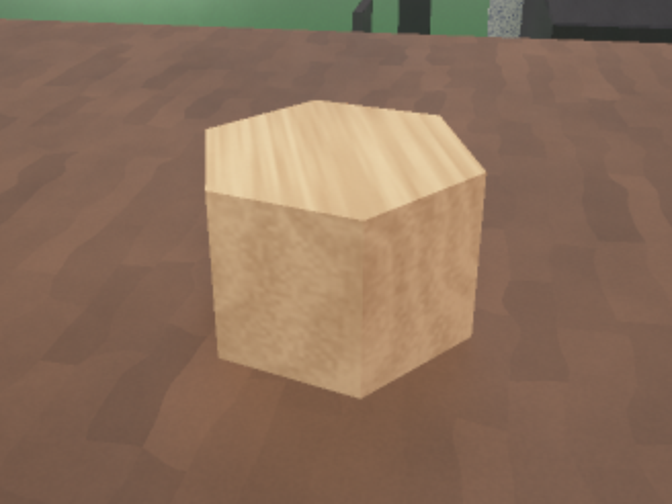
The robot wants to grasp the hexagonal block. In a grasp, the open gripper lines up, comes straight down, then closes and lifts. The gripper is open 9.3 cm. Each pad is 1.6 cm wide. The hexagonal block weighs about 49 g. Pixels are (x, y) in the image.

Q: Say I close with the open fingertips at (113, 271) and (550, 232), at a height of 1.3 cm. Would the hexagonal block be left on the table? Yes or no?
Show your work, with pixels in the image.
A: Way in: clear.
The fingers overlap it by 2.3 cm from their tips.
Width at the pads: 5.0 cm
Once gripped, the pads press on it head-on.
Weight: about 49 g
Center of mass: (335, 230), 0.0 cm horizontally from the middle of where it's gripped
The pads can hold that.
Answer: No
